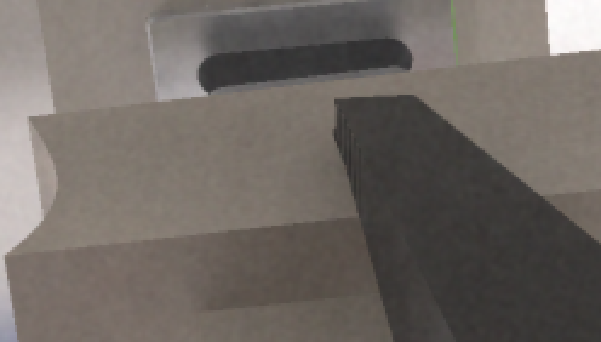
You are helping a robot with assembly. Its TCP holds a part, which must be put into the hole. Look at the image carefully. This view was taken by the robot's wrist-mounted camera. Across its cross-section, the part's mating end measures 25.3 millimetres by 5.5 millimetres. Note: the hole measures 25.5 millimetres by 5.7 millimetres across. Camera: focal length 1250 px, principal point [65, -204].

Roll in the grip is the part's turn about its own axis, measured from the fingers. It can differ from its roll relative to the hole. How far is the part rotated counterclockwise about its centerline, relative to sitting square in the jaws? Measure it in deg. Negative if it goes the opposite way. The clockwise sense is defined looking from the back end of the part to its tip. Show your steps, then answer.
Across its tip, its midline runs from [205, 110] to [414, 86]
Square in the fingers, that would run from [205, 103] to [414, 93]
So it's rolled about 4° counterclockwise
Answer: 4
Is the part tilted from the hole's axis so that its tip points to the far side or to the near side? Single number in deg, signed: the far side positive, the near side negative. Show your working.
If it were straight, the part would be seen about 26° from end-on
It's seen about 25° from end-on
Its back end leans 26 - 25 = 1° to the near side, so its tip points to the far side
Answer: 1
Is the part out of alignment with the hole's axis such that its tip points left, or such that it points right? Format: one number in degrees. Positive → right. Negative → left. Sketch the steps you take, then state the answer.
Tip at [309, 98]
30 mm back along its center line: [360, 236]
If it were straight, that would be at [337, 246]
The difference has a component of 24.3 px right
At about 11.3 px/mm, that's 24.3 / 11.3 = 2.2 mm
Its back end leans asin(2.2 / 30) = 4° that way, so its tip points left
Answer: -4
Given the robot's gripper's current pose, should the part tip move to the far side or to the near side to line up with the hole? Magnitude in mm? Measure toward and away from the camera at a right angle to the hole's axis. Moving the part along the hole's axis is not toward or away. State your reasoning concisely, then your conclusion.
Tip at [309, 98], hole at [303, 68]
Gap along the axis ≈ 8.4 mm
Pushed straight in, it lands at [303, 67]
Its miss has a component of 0.9 px to the near side
Scale that way ≈ 7.83 px/mm
Offset = 0.9 / 7.83 = 0.1 mm
Answer: 0.1 mm to the far side
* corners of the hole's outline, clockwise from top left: [196, 55], [408, 36], [412, 80], [202, 99]
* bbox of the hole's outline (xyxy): [196, 36, 412, 99]
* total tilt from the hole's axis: 4°
